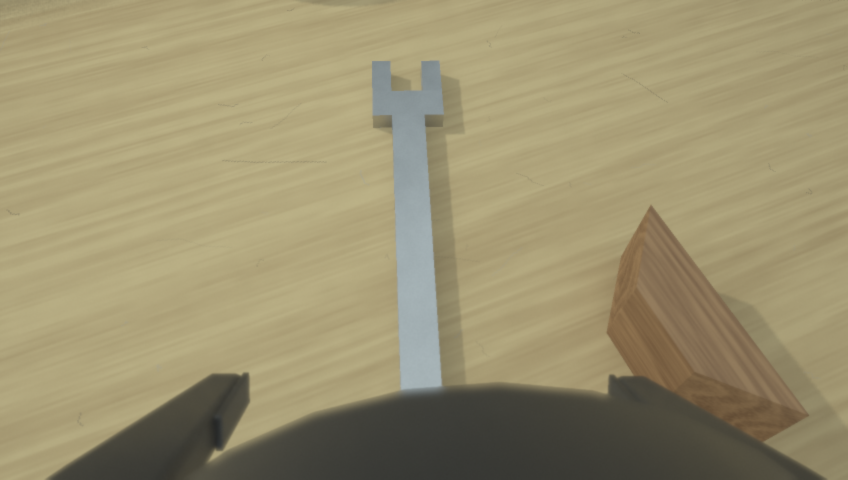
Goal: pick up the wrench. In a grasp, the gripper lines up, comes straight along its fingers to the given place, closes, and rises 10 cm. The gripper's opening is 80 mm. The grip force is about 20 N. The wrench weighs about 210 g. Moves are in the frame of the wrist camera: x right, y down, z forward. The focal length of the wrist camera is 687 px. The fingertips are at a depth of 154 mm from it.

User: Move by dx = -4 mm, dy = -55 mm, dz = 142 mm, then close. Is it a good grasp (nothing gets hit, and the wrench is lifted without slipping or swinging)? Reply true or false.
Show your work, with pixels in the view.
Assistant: Open fingertips: [323, 188] and [509, 191]
Their height above the table: 9 mm
Way in: clear.
The fingers overlap it by 3 mm from their tips.
Width at the pads: 14 mm
Once gripped, the pads press on it head-on.
Weight: about 210 g
Center of mass: [412, 204]
The pads can hold that.
Answer: true
